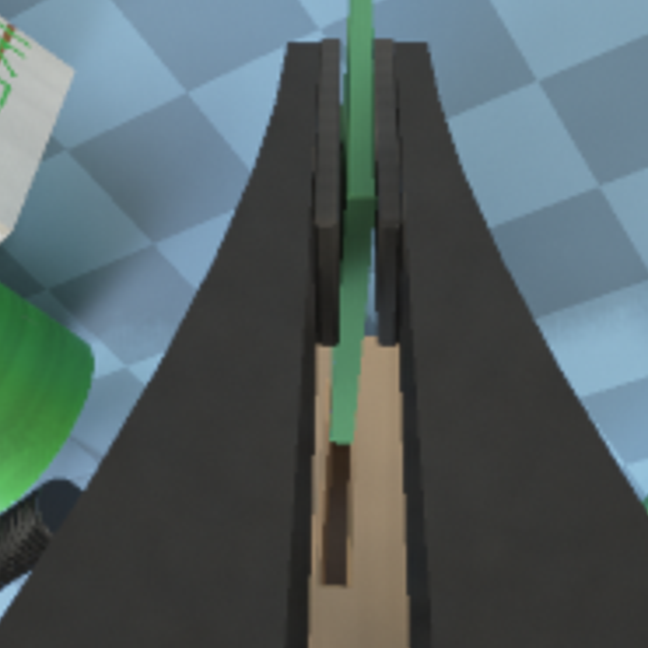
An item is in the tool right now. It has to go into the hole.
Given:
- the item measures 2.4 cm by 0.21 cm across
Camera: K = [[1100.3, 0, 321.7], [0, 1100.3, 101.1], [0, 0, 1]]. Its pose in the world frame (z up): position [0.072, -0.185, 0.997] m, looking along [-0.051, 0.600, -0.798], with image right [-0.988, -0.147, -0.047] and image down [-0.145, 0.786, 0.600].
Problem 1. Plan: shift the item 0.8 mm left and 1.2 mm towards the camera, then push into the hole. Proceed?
Not yet. Tilt the item's tail end 3 degrees left and 5 degrees away from the camera, pivoting on its leading end. Then make that move, and push it straight in.
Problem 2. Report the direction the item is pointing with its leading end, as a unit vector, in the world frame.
[-0.11, 0.99, -0.08]
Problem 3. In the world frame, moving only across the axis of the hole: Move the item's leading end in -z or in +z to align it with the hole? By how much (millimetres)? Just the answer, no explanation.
+z, 1.2 mm
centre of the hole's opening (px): (337, 474)
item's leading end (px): (342, 332)
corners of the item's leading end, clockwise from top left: (334, 238), (354, 239), (353, 444), (329, 443)
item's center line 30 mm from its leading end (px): (360, 102)
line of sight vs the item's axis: 37 degrees
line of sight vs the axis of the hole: 34 degrees
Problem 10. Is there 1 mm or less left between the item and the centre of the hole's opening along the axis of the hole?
no
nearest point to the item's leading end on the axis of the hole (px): (334, 342)
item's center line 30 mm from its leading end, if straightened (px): (339, 82)
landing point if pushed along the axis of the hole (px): (344, 465)
